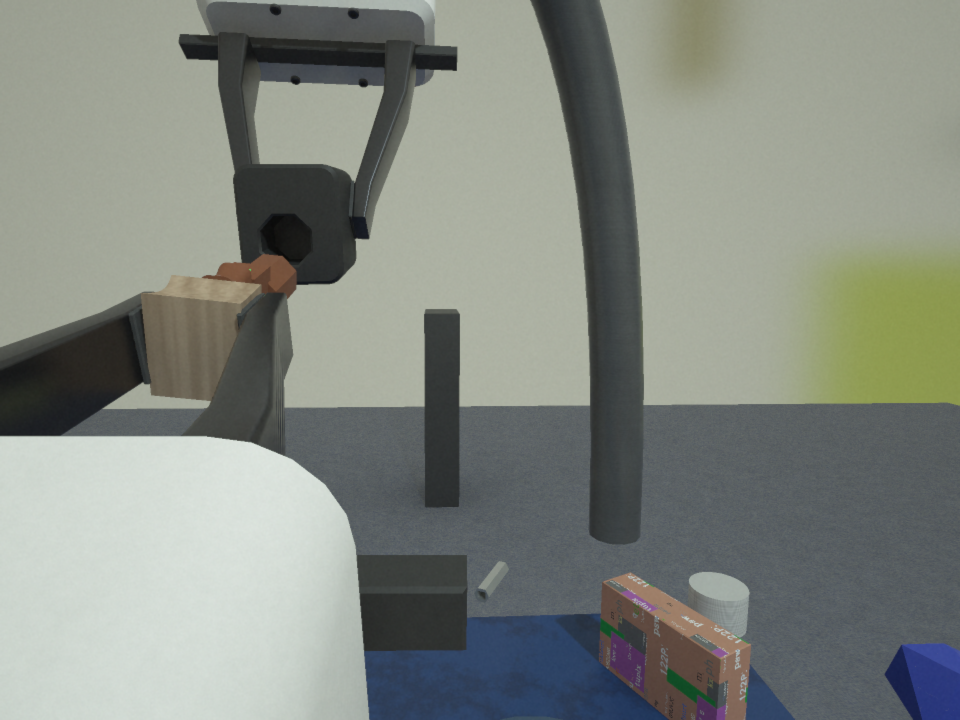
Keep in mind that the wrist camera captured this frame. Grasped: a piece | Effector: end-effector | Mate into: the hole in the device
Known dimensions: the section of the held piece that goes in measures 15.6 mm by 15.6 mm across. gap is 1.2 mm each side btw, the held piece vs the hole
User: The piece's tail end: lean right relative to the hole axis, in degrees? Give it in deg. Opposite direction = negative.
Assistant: -3.4
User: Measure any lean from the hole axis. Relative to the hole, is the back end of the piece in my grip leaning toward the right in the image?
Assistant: No
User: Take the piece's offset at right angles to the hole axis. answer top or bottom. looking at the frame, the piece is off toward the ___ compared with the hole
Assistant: bottom
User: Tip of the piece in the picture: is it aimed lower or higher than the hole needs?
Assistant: higher
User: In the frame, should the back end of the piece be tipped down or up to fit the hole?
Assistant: up
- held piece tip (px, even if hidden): (273, 277)
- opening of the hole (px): (285, 240)
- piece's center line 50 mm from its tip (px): (219, 327)
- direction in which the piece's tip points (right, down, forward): [-0.02, -0.39, 0.92]
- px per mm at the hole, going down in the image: 2.8
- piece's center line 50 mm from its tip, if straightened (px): (227, 302)
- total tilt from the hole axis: 8.4°
